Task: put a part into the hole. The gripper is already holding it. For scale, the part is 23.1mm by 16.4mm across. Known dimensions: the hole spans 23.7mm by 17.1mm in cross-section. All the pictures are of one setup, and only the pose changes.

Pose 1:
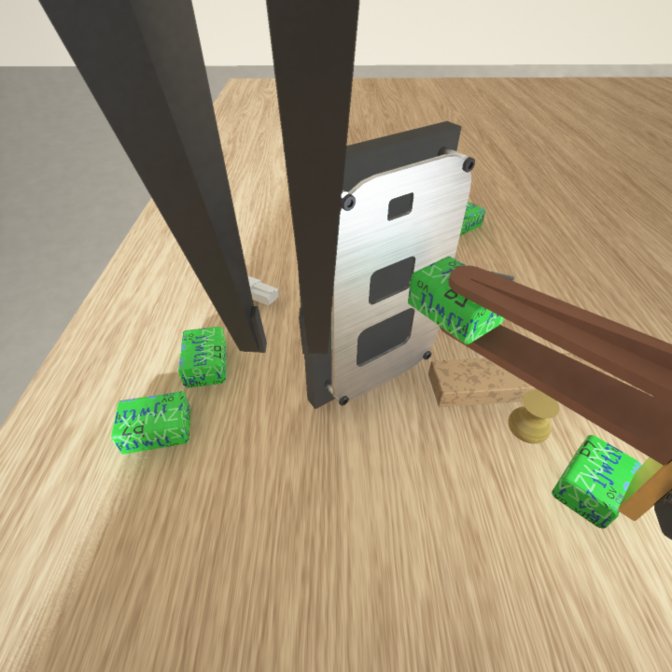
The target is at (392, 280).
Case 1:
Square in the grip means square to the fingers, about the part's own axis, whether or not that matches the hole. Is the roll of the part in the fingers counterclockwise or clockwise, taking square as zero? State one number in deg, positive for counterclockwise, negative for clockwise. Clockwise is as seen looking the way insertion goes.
0.0
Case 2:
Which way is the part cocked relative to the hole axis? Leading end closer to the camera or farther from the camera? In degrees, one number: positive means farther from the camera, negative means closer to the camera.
-0.7
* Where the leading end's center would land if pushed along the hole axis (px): (414, 270)
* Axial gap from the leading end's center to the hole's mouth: 8.2 mm

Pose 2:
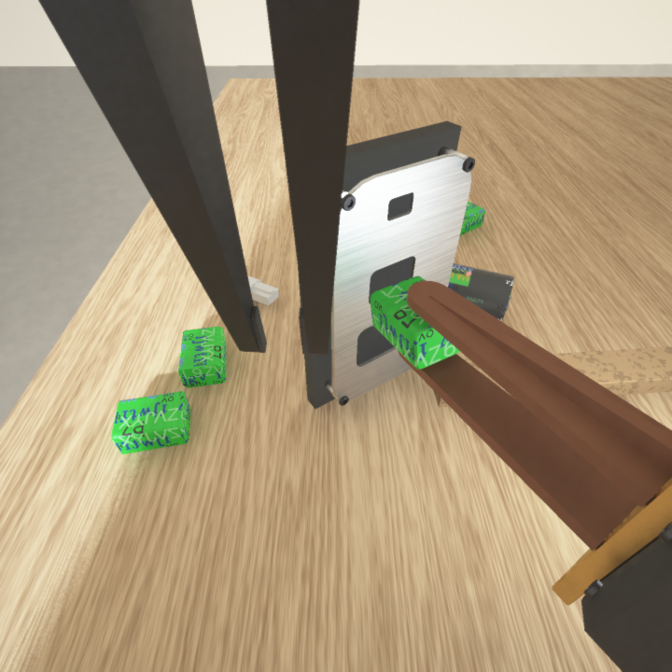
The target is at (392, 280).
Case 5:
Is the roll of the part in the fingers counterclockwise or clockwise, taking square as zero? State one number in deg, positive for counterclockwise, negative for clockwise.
+6.6
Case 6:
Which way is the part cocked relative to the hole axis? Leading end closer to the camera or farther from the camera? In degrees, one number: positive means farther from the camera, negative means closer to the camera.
+13.8
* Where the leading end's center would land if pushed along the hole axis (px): (378, 286)
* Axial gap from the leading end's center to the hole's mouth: 11.1 mm

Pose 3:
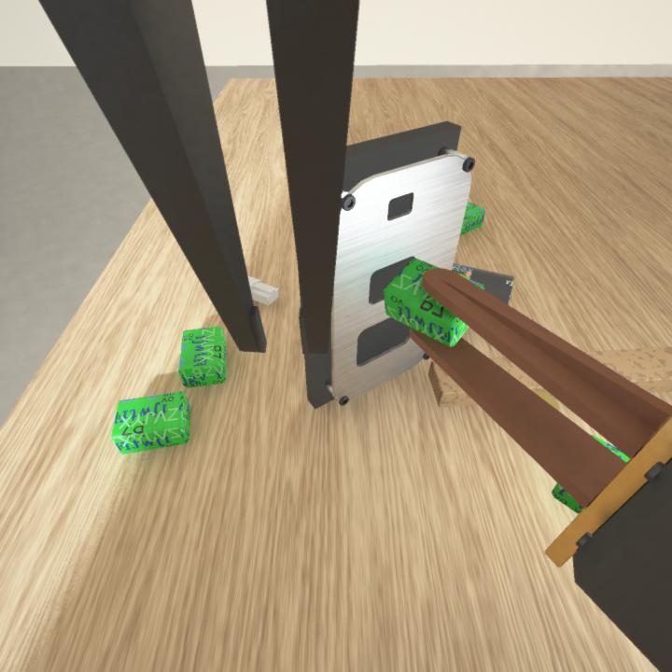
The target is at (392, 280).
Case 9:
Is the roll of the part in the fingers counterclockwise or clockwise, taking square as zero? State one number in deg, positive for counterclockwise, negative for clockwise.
+18.0
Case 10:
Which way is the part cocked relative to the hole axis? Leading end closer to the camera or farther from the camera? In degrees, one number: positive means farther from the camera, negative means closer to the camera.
-8.2
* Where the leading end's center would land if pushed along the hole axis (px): (395, 282)
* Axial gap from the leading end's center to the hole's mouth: 2.9 mm

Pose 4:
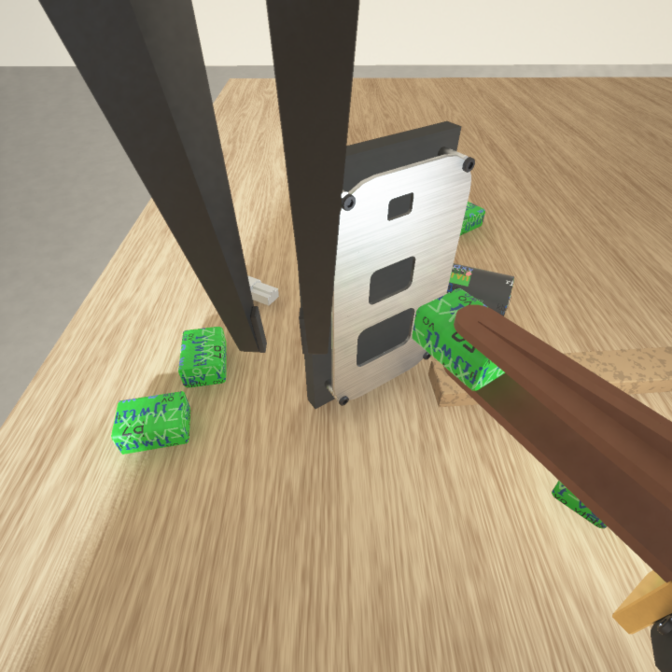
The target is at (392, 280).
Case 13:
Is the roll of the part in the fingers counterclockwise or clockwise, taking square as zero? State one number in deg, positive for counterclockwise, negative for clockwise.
0.0
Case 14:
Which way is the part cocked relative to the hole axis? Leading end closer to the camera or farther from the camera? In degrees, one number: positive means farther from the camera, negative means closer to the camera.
-0.1
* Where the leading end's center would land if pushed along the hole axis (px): (392, 280)
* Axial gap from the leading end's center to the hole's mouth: 25.2 mm

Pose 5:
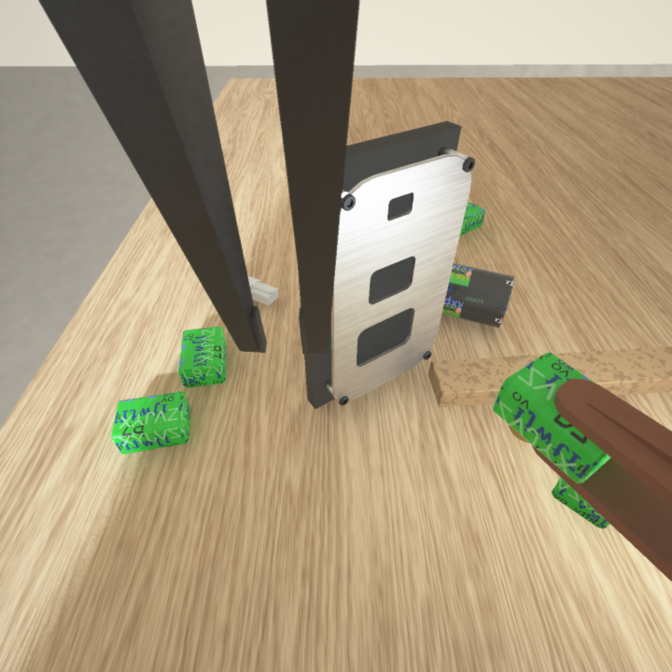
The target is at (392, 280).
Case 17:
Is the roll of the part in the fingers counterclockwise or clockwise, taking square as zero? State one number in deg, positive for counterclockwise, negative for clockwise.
0.0
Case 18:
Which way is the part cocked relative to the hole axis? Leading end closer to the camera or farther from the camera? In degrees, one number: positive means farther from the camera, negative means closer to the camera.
0.0
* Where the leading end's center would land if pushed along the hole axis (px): (391, 281)
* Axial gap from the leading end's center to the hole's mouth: 64.5 mm

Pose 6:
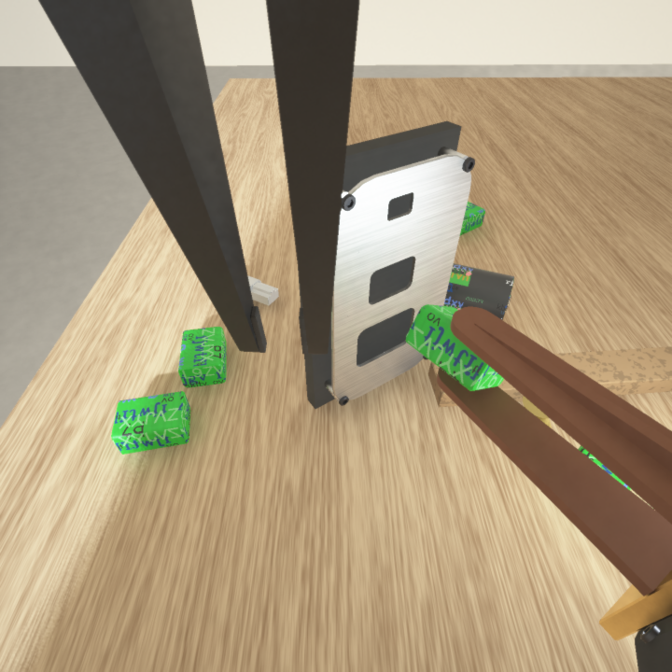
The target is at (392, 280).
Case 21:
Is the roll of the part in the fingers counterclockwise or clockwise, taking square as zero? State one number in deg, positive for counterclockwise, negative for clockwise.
-29.2
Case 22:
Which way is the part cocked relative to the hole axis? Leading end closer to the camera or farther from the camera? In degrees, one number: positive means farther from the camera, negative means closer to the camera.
-0.4
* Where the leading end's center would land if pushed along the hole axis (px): (388, 290)
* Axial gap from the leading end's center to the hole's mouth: 24.9 mm

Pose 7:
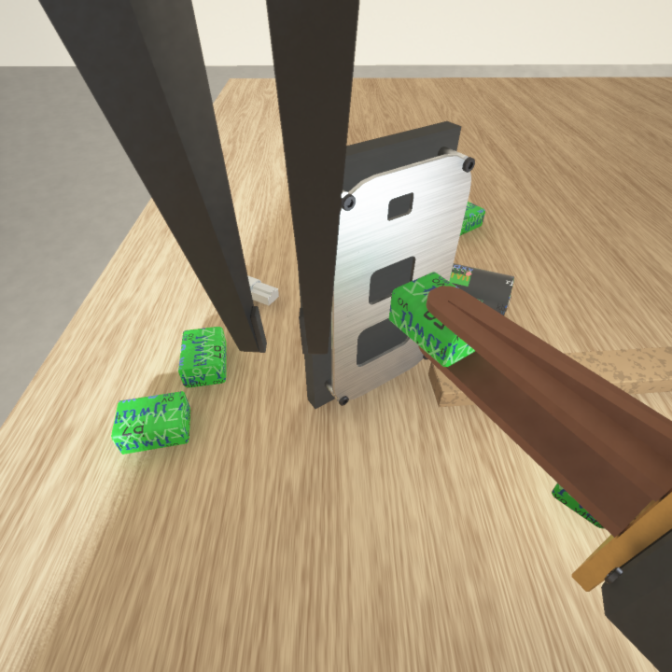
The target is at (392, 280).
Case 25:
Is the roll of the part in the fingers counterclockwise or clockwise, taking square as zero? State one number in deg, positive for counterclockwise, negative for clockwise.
0.0
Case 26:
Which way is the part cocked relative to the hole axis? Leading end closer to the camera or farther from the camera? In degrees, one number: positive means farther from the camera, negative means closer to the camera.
0.0
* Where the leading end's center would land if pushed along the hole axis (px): (392, 280)
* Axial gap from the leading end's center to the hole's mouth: 12.0 mm

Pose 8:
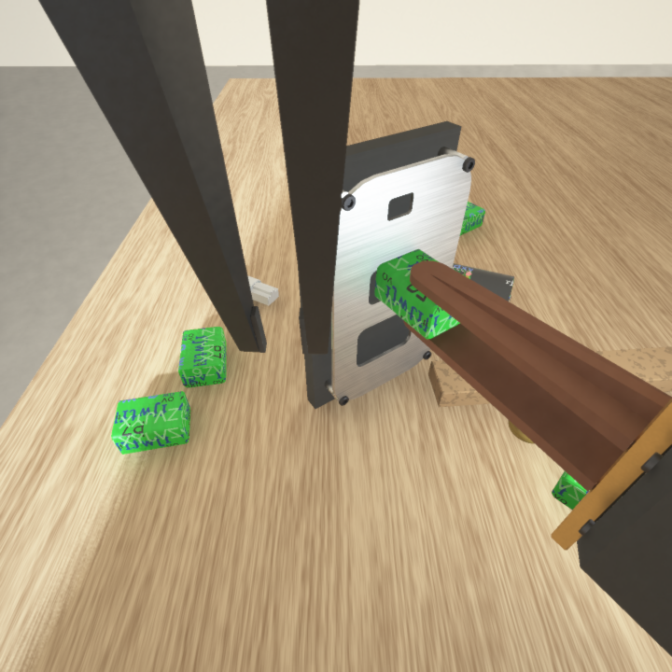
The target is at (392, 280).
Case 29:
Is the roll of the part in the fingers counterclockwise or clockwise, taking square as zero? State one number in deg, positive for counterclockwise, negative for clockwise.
0.0
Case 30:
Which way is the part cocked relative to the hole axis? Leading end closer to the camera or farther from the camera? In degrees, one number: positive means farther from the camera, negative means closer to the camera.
0.0
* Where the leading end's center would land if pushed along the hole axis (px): (395, 271)
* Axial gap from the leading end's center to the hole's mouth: 0.7 mm
